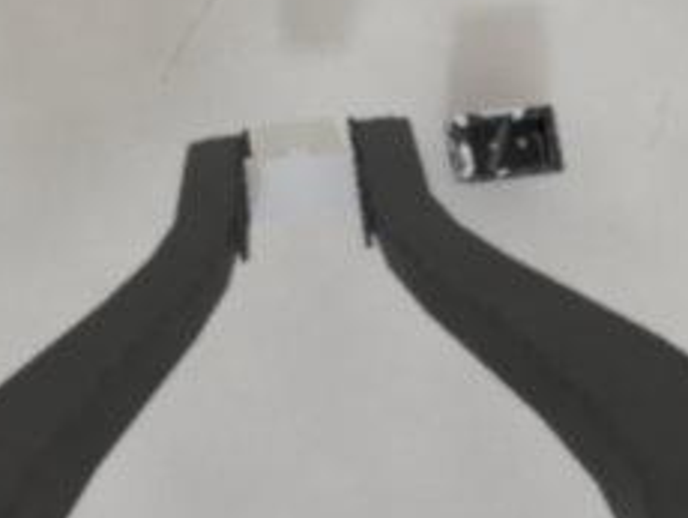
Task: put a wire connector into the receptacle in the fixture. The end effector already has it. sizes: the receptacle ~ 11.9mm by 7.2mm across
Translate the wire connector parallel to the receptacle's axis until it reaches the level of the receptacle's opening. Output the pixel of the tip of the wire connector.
(297, 144)
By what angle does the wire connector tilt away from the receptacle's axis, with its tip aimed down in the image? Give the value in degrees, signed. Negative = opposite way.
-13
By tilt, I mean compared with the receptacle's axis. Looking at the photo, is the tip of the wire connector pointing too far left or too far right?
It's pointing too far left.
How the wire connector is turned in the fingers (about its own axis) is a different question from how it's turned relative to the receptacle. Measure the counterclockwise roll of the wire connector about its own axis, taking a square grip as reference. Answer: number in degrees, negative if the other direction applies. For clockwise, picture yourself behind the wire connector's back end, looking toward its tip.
-1
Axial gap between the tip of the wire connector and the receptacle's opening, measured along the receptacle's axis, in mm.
Unclear from nearly end-on: roughly 0 to 7 mm. A look from the side would settle it.
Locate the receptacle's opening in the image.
(509, 143)
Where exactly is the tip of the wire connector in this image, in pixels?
(297, 144)
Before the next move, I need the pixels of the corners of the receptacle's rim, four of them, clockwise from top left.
(465, 123), (545, 114), (555, 164), (473, 174)
